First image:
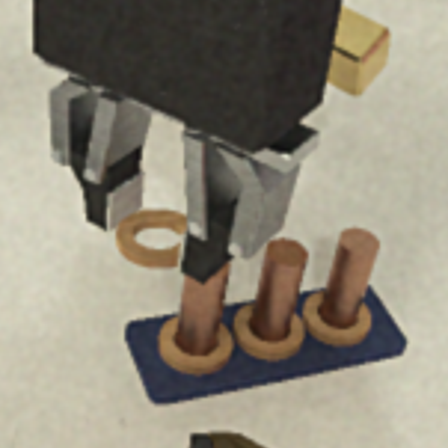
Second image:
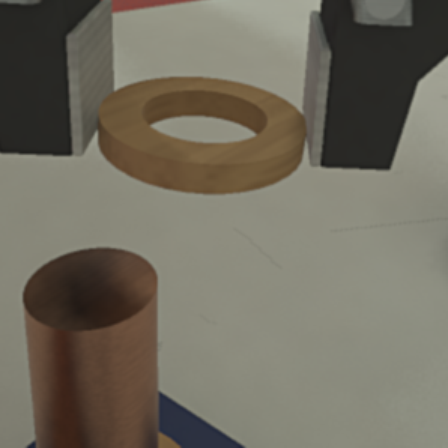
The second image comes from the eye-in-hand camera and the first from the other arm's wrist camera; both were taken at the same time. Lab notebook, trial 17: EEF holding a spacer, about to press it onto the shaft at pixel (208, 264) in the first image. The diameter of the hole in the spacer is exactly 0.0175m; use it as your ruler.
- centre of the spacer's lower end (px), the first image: (158, 243)
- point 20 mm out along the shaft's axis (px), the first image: (215, 220)
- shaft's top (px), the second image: (92, 285)
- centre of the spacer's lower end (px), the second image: (202, 142)
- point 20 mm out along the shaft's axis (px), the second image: (85, 141)
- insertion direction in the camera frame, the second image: [-0.07, 0.93, 0.35]
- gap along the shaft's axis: 12.8 mm
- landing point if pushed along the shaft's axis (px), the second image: (201, 219)
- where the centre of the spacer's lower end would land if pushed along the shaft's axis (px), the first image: (155, 271)
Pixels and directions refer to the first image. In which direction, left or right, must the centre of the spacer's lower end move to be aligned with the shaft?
right
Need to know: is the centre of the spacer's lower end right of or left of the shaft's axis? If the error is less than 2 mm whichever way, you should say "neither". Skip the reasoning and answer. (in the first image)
left
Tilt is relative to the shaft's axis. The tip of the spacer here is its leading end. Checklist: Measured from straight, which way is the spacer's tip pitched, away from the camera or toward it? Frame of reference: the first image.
The tip is pitched 2° toward the camera.
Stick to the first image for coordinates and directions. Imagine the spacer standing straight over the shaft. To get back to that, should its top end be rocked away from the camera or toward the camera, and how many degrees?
Toward the camera, 2 degrees.
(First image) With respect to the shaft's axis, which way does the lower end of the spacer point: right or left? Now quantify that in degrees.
right, 3°
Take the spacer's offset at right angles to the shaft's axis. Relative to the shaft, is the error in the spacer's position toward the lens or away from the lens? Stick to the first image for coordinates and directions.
Toward the lens
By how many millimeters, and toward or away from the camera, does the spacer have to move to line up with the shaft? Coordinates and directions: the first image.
7.5 mm away from the camera.
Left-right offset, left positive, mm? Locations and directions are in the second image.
-14.5 mm
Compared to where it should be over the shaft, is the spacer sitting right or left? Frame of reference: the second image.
right
